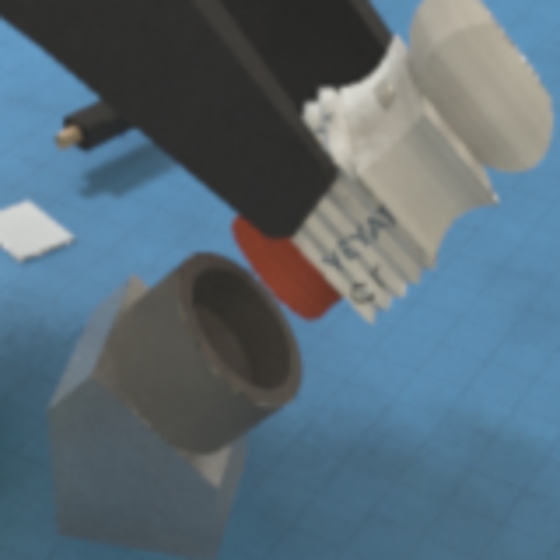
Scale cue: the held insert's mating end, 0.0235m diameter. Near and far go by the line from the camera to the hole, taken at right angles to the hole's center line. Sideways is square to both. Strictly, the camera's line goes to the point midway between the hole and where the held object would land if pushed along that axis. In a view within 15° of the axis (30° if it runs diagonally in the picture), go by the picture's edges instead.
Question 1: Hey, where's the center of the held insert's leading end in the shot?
(273, 271)
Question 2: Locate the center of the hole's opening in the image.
(243, 328)
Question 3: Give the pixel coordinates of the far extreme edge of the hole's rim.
(270, 306)
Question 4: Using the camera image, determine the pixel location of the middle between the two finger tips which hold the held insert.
(382, 200)
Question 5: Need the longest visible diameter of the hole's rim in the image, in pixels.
140 px
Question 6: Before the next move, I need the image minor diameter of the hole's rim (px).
72 px
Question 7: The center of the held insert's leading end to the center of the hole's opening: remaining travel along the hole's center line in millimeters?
13.7 mm
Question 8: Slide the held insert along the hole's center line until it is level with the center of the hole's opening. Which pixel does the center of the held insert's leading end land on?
(222, 312)
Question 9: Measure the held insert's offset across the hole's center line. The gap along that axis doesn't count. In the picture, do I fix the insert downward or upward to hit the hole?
Fix it downward in the picture.
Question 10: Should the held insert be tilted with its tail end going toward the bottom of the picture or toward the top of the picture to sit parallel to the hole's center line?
down
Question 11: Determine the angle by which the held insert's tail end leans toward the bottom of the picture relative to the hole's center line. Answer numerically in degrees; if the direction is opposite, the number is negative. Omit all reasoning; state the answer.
-5
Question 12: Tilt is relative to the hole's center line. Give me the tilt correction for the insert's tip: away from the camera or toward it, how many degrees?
Away from the camera, 15°
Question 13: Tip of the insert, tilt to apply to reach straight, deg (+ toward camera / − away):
-15°
